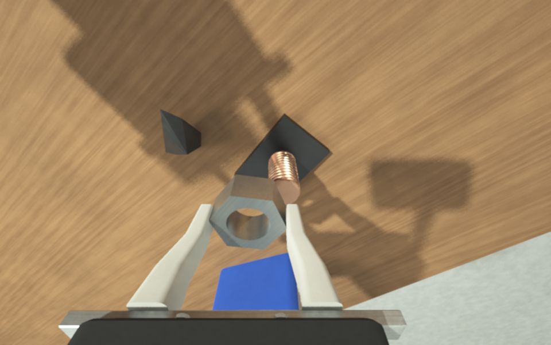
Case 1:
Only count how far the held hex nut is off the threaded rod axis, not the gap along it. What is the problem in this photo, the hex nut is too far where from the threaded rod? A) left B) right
A
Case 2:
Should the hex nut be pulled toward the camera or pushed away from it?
pushed
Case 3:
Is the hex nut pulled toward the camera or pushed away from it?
pulled
